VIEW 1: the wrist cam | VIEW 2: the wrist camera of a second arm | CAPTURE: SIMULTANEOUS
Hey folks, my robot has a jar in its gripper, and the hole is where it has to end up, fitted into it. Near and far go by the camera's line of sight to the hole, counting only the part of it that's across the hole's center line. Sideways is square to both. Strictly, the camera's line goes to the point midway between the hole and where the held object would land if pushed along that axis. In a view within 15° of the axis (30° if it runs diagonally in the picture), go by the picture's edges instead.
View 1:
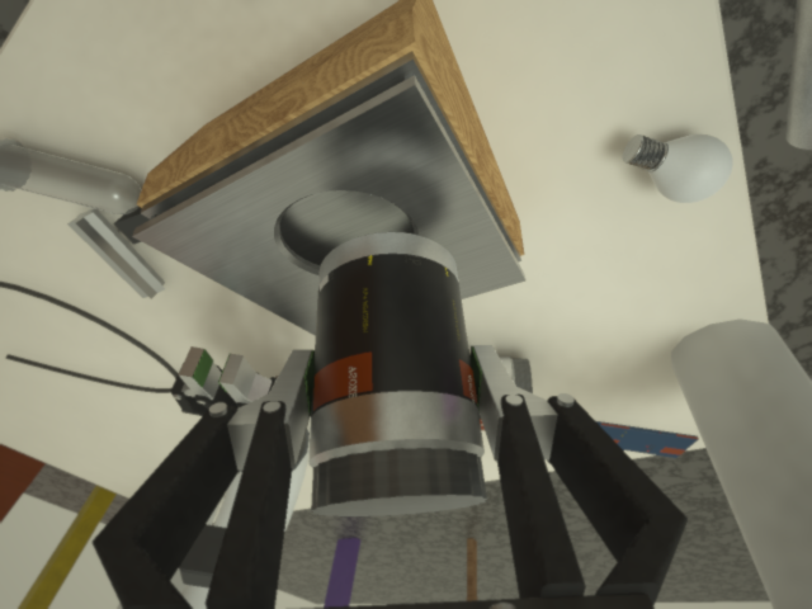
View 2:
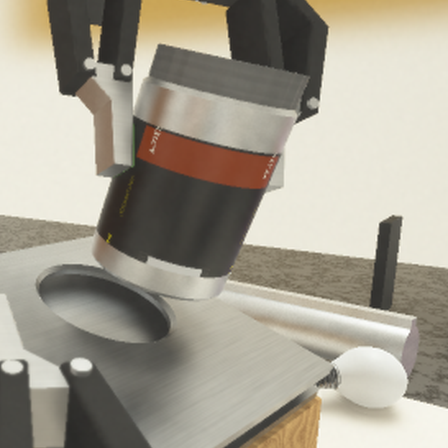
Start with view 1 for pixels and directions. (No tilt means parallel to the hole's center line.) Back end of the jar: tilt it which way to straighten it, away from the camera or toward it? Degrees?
Away from the camera, 2.0°

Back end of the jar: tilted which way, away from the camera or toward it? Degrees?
Toward the camera, 2.0°

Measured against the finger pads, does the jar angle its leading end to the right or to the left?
Left

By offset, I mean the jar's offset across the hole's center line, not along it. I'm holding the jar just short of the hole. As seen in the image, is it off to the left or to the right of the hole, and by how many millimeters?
To the right, 17.5 mm

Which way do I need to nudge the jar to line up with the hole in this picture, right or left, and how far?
Left, 17.5 mm
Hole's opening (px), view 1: (347, 242)
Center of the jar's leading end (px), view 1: (388, 273)
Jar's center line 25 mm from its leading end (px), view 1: (391, 325)
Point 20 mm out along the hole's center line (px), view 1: (346, 280)
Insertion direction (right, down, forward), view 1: [-0.04, -0.87, 0.49]
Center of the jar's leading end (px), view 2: (153, 268)
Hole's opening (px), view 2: (105, 299)
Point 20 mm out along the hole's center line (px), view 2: (118, 259)
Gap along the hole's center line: 17.4 mm
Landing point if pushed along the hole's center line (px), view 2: (141, 302)
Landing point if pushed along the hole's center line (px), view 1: (387, 240)
